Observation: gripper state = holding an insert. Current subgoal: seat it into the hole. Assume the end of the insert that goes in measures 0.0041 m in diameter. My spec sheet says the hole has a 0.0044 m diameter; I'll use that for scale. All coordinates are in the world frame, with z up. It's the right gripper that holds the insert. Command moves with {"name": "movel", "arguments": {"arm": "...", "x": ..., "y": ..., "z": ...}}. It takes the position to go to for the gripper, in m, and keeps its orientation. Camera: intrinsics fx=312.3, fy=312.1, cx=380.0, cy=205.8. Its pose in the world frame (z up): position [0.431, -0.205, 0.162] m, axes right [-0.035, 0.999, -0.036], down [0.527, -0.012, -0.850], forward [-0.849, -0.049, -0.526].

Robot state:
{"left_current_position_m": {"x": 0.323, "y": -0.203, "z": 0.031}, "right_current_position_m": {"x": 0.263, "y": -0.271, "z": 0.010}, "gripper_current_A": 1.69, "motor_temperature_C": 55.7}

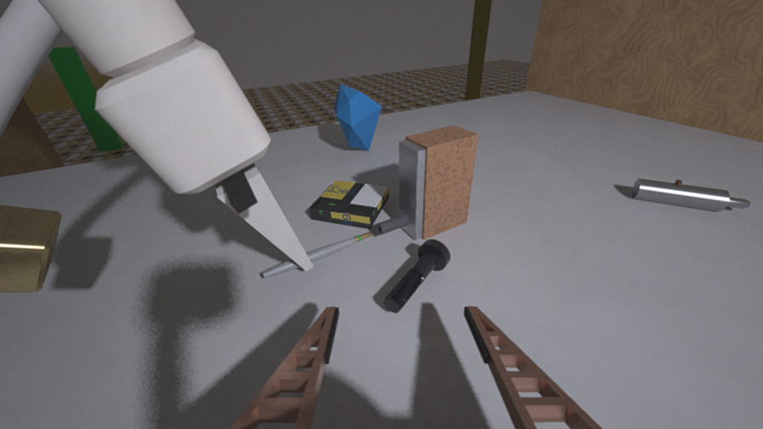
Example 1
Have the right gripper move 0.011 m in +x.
{"name": "movel", "arguments": {"arm": "right", "x": 0.274, "y": -0.271, "z": 0.010}}

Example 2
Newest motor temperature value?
55.7 C
